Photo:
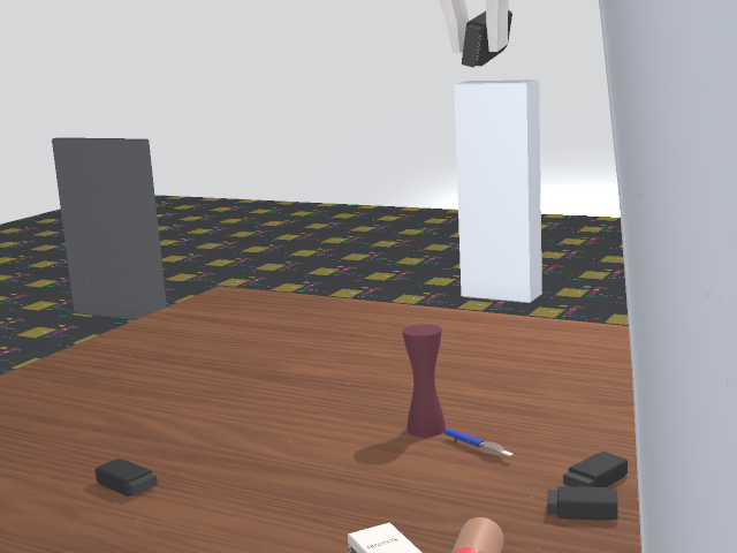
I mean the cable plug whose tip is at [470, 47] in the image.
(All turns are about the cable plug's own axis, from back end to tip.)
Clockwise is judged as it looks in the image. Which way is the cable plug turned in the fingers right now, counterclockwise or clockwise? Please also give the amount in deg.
Clockwise, 14.7°

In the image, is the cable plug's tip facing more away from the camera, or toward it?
Toward

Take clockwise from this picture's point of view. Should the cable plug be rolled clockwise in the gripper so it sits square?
No
